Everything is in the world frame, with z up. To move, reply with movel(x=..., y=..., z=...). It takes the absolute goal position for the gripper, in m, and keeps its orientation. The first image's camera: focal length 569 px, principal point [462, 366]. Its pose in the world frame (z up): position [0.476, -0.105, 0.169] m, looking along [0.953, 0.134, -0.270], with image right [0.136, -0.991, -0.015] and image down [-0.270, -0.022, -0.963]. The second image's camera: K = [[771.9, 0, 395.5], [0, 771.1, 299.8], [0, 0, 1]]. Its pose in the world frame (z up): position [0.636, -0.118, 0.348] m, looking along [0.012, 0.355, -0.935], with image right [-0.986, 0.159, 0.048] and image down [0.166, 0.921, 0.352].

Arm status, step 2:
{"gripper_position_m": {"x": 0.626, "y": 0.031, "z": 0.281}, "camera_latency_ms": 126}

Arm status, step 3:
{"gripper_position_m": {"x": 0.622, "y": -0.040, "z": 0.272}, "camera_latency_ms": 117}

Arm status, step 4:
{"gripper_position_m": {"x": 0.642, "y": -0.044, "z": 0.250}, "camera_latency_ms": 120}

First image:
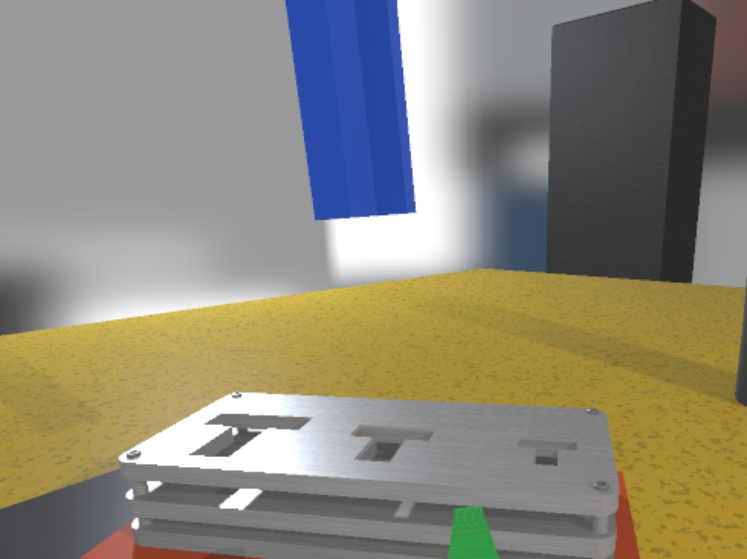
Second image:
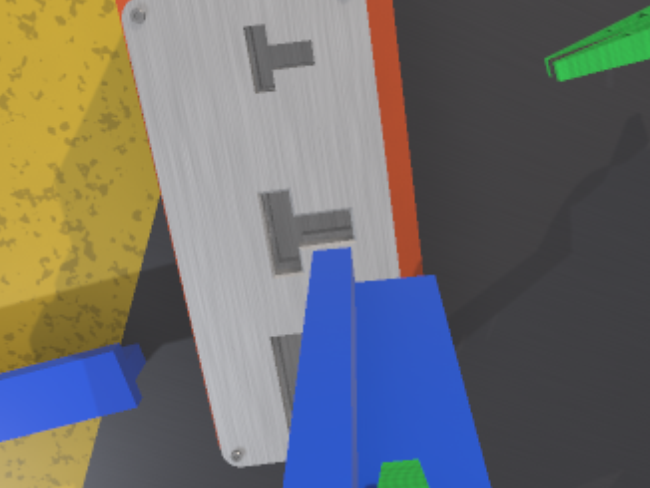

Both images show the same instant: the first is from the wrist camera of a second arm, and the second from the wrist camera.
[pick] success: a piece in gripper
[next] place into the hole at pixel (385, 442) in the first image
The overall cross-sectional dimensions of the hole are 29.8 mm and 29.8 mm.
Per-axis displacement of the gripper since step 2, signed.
{"x": 0.016, "y": -0.075, "z": -0.031}
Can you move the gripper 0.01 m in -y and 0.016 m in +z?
movel(x=0.642, y=-0.054, z=0.266)
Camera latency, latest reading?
120 ms
